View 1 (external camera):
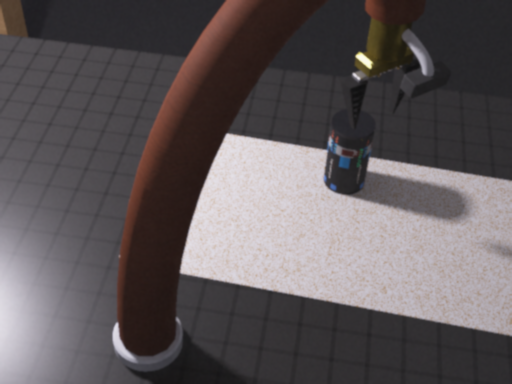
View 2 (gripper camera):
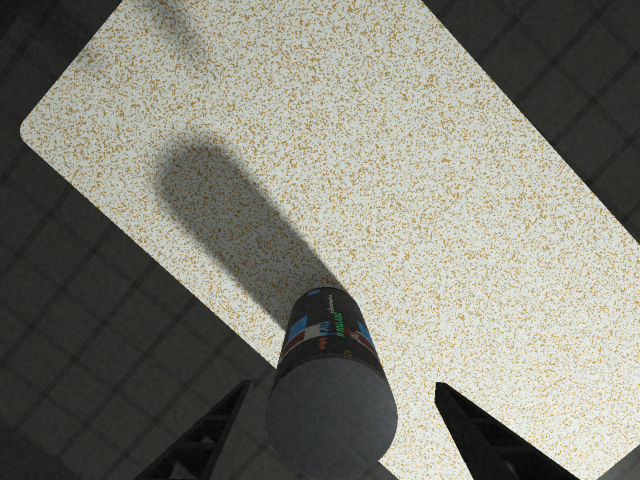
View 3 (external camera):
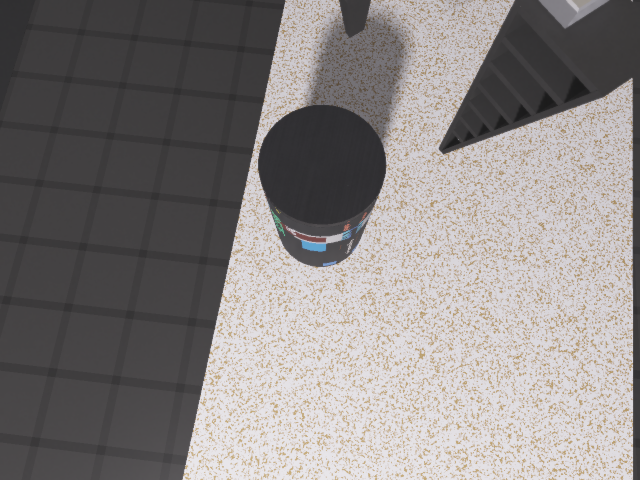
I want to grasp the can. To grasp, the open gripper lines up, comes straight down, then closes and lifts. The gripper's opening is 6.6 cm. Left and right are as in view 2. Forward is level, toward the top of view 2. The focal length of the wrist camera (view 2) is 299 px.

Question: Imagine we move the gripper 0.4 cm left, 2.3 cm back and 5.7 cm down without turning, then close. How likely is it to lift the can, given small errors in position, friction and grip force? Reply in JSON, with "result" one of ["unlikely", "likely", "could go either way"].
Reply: {"result": "could go either way"}
